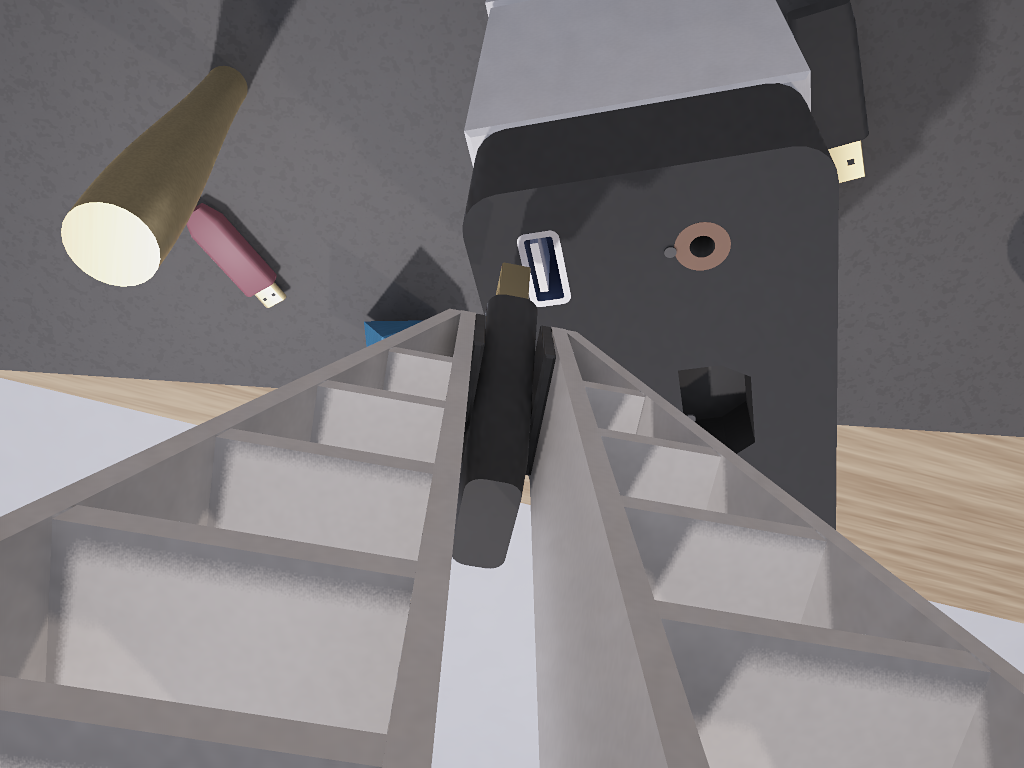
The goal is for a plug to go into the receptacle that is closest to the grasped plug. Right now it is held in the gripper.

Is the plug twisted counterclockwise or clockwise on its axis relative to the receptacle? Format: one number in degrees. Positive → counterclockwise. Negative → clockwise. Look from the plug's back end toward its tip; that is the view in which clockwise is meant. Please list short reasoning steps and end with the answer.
Across its tip, its midline runs from x=496, y=293 to x=523, y=298
Matched to the receptacle, that would run from x=496, y=297 to x=523, y=293
So it's rolled about 22° clockwise
Final answer: -22
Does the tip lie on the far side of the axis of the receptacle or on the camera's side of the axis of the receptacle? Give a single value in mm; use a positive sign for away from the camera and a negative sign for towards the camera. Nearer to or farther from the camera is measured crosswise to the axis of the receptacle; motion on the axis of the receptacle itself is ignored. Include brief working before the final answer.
Tip at x=510, y=295, receptacle at x=544, y=269
Gap along the axis ≈ 9.1 mm
Pushed straight in, it lands at x=513, y=265
Its miss has a component of 2.3 px towards the camera
Scale that way ≈ 5.11 px/mm
Offset = 2.3 / 5.11 = 0.5 mm
Final answer: -0.5
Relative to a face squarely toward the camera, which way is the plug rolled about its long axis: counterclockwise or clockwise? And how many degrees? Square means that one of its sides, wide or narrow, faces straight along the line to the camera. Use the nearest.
5° clockwise
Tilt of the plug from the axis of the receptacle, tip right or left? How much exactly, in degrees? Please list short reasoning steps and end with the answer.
Tip at x=510, y=295
30 mm back along its center line: x=496, y=418
If it were straight, that would be at x=497, y=421
The difference has a component of 1.1 px left
At about 7.45 px/mm, that's 1.1 / 7.45 = 0.1 mm
Its back end leans asin(0.1 / 30) = 0° that way
Final answer: 0°
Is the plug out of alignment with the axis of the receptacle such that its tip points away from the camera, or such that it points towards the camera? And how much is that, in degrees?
1° away
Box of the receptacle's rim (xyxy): [523, 236, 564, 301]
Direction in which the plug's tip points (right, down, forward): [0.06, -0.62, 0.78]
